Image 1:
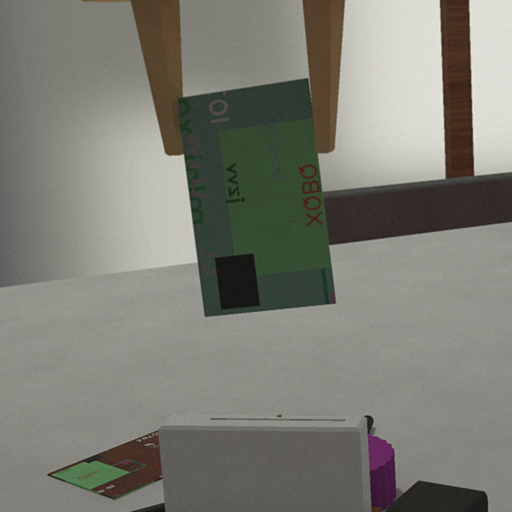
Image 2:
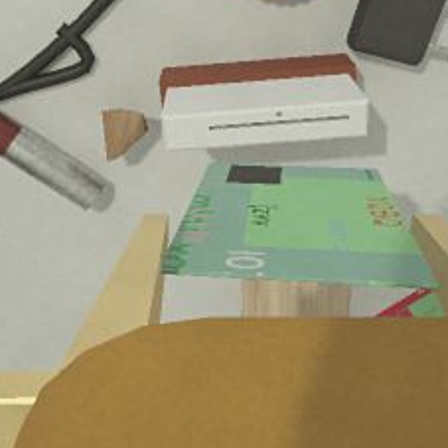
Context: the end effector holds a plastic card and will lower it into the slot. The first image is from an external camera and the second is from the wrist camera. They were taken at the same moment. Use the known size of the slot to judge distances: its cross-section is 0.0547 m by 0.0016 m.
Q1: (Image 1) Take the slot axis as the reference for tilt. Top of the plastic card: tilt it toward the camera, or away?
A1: Toward

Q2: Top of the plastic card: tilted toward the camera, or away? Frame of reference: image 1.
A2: Away

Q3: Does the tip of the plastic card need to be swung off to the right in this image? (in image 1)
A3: No.

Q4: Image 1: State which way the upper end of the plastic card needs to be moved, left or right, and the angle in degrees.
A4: Right, 3.3 degrees
